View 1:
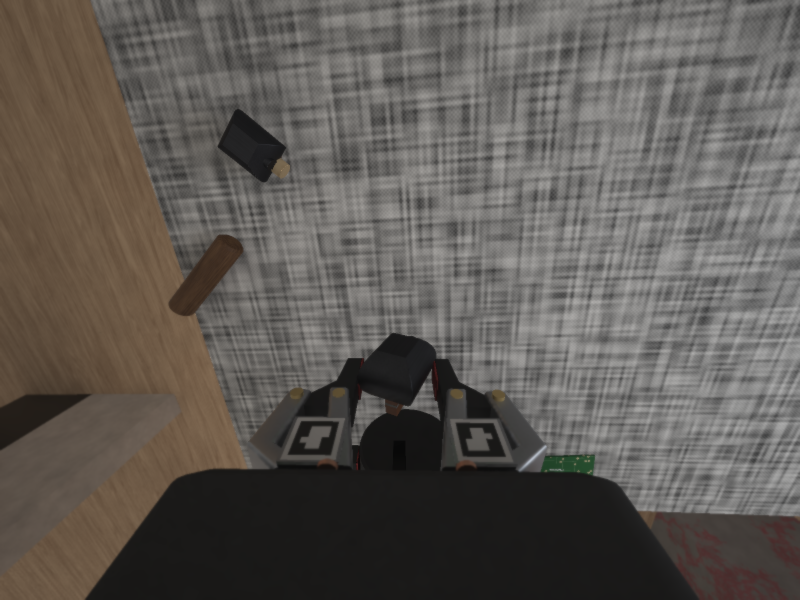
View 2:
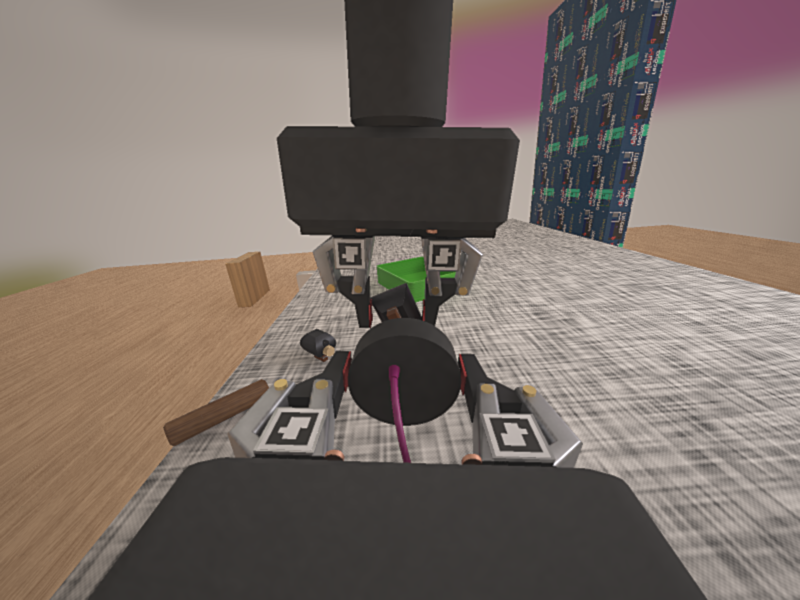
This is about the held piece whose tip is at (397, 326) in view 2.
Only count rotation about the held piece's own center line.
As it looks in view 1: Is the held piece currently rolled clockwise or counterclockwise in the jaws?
Clockwise
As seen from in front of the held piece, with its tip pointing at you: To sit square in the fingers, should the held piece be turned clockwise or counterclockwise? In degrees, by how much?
24° clockwise
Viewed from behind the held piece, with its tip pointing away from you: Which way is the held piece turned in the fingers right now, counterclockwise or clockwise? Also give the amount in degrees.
24° clockwise
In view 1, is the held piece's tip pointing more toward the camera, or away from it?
Away
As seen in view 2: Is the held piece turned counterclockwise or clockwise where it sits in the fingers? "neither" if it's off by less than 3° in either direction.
Counterclockwise
